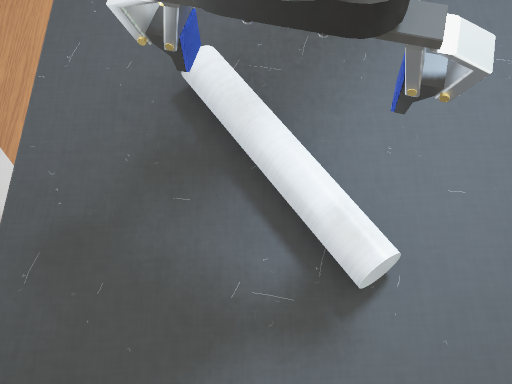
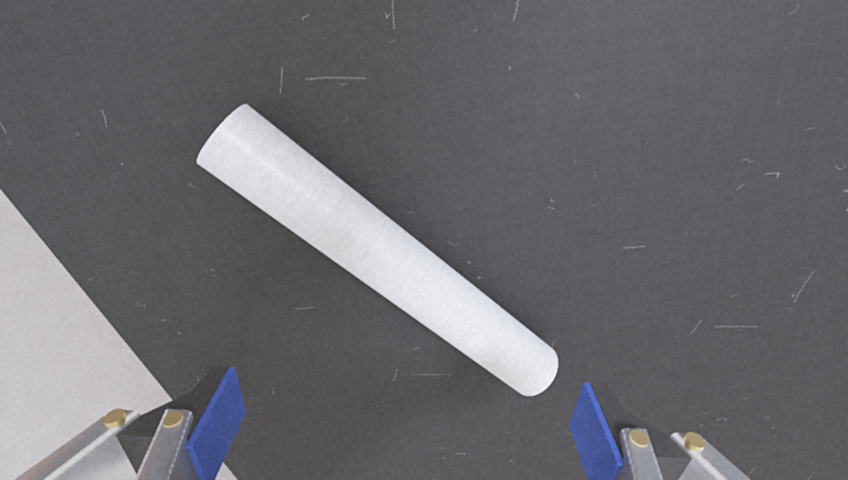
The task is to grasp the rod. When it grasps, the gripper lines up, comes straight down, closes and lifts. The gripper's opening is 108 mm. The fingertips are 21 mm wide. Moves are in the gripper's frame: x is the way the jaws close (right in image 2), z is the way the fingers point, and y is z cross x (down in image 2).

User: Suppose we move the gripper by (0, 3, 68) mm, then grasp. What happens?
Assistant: It slips out of the fingers as they lift.

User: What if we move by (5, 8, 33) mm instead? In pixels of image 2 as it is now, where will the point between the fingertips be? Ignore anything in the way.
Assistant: (424, 340)

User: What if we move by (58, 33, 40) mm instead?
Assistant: (538, 376)
